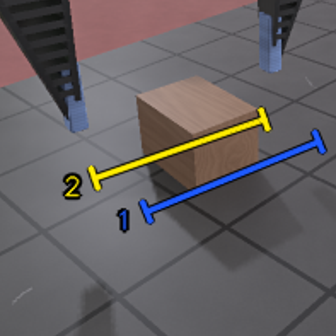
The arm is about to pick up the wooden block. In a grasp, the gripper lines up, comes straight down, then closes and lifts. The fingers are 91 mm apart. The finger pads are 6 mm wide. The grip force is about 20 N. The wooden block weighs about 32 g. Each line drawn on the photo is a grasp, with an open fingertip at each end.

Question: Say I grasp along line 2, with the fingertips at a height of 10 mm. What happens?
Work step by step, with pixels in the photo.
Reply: Open fingertips: (94, 178) and (264, 119)
Way in: clear.
The fingers overlap it by 22 mm from their tips.
Width at the pads: 35 mm
Once gripped, the pads press on it head-on.
Weight: about 32 g
Center of mass: (197, 131), 1 mm horizontally from the middle of where it's gripped
The pads can hold that.
Answer: It's held firmly, and lifts cleanly.
